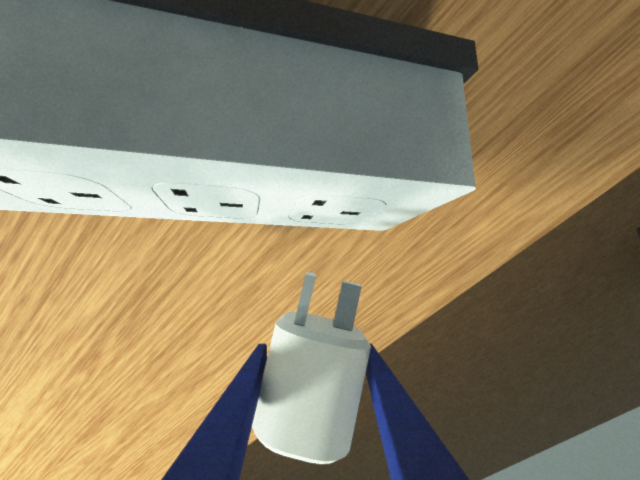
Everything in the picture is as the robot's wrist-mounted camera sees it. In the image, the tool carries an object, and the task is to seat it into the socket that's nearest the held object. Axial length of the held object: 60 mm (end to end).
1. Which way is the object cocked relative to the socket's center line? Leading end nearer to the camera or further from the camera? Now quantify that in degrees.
nearer, 4 deg
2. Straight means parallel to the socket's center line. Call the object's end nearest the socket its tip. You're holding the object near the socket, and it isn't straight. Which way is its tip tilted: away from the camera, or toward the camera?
toward
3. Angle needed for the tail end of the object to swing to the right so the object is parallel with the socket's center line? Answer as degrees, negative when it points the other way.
13
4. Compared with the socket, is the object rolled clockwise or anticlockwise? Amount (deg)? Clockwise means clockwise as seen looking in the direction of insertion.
anticlockwise, 14 deg
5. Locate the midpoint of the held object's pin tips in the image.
(334, 278)
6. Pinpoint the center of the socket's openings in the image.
(333, 212)
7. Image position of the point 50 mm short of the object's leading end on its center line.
(306, 402)
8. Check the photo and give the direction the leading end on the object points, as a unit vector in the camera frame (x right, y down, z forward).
[0.23, -0.97, 0.11]
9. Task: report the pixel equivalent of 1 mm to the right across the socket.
2.3
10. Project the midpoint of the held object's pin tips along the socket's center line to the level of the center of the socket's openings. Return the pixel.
(333, 212)
